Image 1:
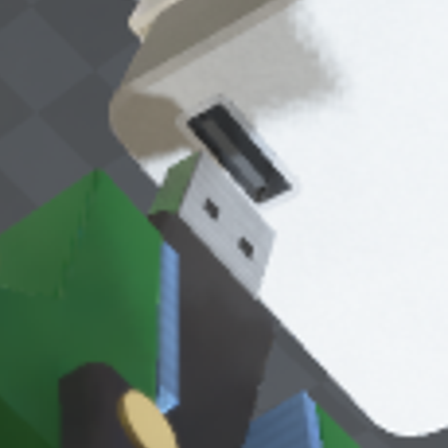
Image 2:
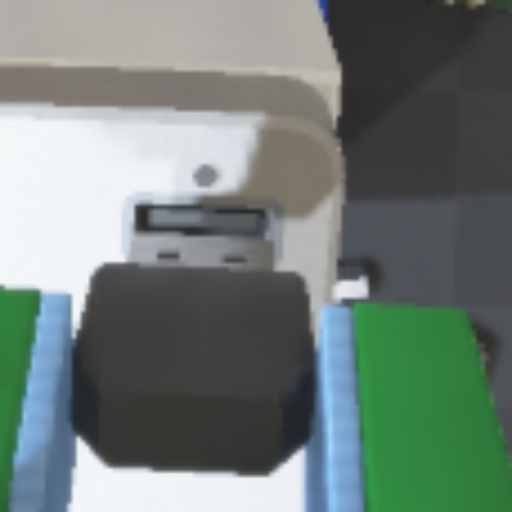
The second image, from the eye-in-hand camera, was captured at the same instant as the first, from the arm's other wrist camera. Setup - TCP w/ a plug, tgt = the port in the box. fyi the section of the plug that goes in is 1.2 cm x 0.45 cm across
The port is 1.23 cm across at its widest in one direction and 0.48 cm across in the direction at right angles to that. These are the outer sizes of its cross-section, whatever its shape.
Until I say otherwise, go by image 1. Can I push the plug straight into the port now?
Yes. It's lined up and straight, so slide it straight in.
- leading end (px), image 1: (223, 200)
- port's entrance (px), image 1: (239, 155)
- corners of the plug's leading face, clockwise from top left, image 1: (167, 165), (203, 147), (278, 233), (242, 249)
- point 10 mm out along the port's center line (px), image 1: (217, 215)
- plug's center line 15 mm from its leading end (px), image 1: (186, 303)
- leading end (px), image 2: (201, 259)
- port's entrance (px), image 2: (202, 231)
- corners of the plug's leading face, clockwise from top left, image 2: (131, 231), (274, 238), (270, 288), (129, 280)
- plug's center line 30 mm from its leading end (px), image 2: (191, 413)
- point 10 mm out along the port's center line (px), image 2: (201, 270)
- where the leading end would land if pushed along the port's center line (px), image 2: (202, 231)
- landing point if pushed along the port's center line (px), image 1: (239, 155)

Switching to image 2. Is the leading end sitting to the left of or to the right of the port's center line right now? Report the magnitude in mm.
0 mm
